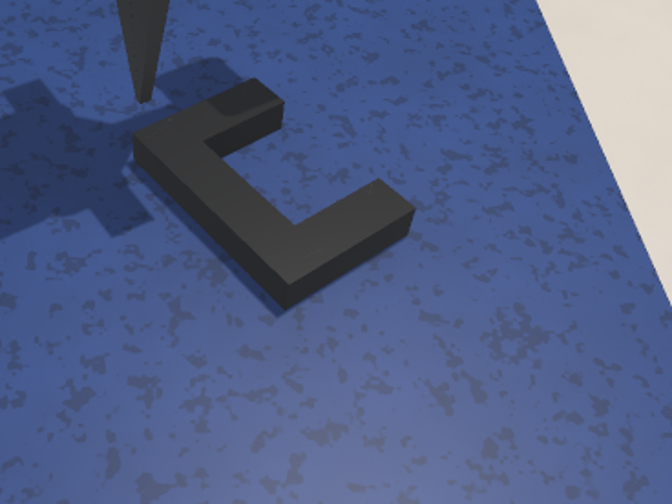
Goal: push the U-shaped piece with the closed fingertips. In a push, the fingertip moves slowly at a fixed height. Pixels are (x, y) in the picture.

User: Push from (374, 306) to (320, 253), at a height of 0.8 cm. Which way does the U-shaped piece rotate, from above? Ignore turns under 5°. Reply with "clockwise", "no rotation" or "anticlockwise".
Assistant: no rotation
